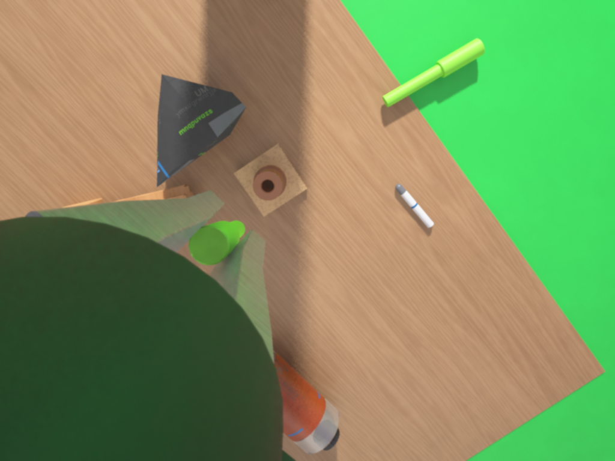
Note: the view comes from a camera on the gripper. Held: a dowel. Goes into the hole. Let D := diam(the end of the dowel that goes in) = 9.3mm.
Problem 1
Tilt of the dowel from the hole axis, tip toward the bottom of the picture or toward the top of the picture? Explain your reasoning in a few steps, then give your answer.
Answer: Tip at (236, 229)
50 mm back along its center line: (222, 237)
If it were straight, that would be at (216, 259)
The difference has a component of 21.2 px toward the top of the picture
At about 2.35 px/mm, that's 21.2 / 2.35 = 9.0 mm
Its back end leans asin(9.0 / 50) = 10° that way, so its tip points toward the bottom of the picture
So: Down
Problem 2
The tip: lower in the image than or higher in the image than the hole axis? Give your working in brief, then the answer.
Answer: Tip at (236, 229), hole at (267, 186)
Gap along the axis ≈ 89.4 mm
Pushed straight in, it lands at (255, 200)
Its miss has a component of 14.4 px toward the bottom of the picture
Scale that way ≈ 1.31 px/mm
Offset = 14.4 / 1.31 = 11.0 mm
So: Lower
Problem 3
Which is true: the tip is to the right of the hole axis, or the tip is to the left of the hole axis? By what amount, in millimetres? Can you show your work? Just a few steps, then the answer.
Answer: Tip at (236, 229), hole at (267, 186)
Gap along the axis ≈ 89.4 mm
Pushed straight in, it lands at (255, 200)
Its miss has a component of 12.8 px left
Scale that way ≈ 1.33 px/mm
Offset = 12.8 / 1.33 = 9.6 mm
So: Left, 9.6 mm
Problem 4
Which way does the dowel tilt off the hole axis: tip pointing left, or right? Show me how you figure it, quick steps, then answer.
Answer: Tip at (236, 229)
50 mm back along its center line: (222, 237)
If it were straight, that would be at (216, 259)
The difference has a component of 7.1 px right
At about 2.46 px/mm, that's 7.1 / 2.46 = 2.9 mm
Its back end leans asin(2.9 / 50) = 3° that way, so its tip points left
So: Left
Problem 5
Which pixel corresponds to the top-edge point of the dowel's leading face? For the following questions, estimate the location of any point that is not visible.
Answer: (236, 220)
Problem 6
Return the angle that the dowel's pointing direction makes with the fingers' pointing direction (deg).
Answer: 11 degrees
